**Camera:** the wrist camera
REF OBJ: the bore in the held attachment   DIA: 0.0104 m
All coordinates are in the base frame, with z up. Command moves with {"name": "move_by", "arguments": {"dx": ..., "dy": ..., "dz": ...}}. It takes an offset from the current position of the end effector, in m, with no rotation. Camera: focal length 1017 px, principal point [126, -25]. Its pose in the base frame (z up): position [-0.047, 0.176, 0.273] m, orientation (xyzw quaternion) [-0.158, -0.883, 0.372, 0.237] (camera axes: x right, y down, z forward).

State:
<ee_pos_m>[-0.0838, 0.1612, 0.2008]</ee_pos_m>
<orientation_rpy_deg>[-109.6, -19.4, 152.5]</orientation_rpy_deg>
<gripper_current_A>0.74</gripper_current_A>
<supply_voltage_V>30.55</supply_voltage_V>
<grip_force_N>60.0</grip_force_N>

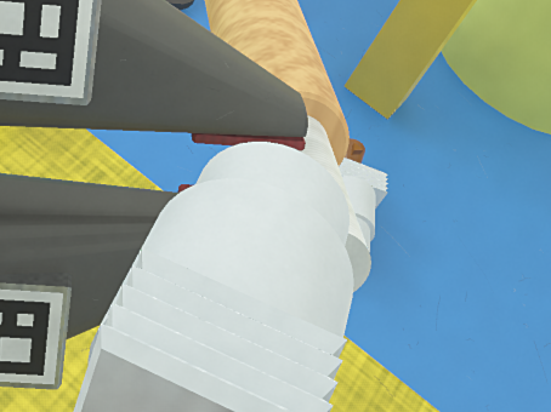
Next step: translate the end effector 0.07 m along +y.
{"name": "move_by", "arguments": {"dx": 0.0000, "dy": 0.0700, "dz": 0.0000}}
